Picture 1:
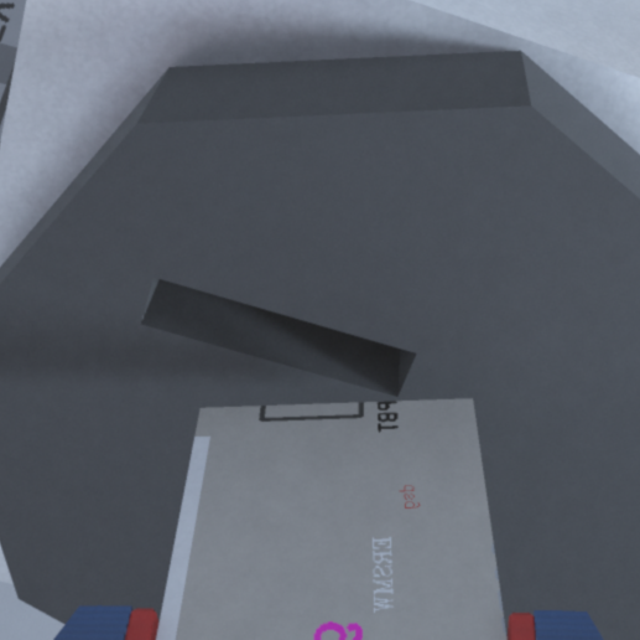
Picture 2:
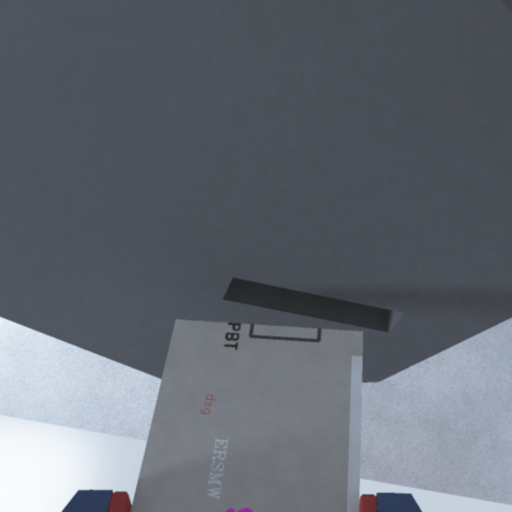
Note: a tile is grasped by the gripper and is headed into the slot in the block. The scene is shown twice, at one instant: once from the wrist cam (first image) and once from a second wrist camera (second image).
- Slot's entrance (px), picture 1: [279, 338]
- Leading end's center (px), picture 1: [338, 420]
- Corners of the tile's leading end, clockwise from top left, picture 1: [200, 406], [472, 397], [471, 434], [205, 444]
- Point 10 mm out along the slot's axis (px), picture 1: [267, 394]
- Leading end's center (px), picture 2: [269, 333]
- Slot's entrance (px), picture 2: [314, 306]
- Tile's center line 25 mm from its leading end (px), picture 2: [250, 485]
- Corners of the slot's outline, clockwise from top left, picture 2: [232, 277], [405, 313], [388, 332], [222, 299]
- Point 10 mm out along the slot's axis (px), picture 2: [314, 355]
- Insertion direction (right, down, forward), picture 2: [0.01, -0.74, 0.67]
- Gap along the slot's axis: 8.7 mm
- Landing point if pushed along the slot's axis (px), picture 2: [271, 290]
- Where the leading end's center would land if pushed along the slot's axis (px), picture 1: [344, 372]
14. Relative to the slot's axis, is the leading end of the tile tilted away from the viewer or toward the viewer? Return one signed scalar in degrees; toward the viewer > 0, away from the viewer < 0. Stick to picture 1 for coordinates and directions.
0
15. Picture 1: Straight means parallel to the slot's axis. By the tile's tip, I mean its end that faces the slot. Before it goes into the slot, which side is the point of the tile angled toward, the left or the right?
It's angled toward the left.
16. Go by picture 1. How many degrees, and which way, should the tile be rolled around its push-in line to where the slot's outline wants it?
19° clockwise.
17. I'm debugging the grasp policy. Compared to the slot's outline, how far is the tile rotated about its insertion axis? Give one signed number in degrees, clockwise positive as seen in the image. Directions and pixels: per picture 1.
-19°
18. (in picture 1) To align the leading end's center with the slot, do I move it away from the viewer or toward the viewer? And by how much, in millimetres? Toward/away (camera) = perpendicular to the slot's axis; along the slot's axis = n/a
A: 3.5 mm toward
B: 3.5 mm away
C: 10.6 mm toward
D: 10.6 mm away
A
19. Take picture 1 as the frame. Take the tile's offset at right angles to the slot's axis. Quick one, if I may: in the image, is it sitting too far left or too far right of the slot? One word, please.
right
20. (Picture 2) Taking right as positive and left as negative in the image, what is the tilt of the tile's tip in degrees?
4°
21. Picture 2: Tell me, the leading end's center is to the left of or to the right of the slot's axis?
Left
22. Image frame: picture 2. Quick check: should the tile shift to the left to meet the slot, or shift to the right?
It should shift to the right.
